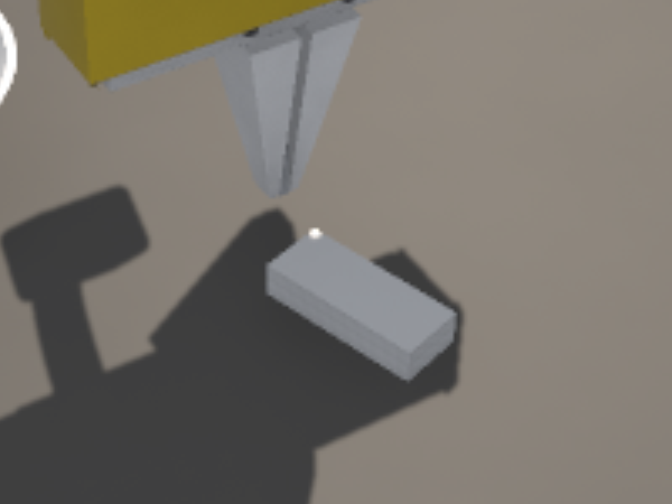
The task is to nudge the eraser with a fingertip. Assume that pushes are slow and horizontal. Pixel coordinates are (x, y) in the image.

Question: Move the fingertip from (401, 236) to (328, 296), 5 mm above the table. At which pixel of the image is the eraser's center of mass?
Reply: (359, 302)

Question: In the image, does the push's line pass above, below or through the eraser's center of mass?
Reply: Above it

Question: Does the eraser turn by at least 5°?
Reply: Yes.
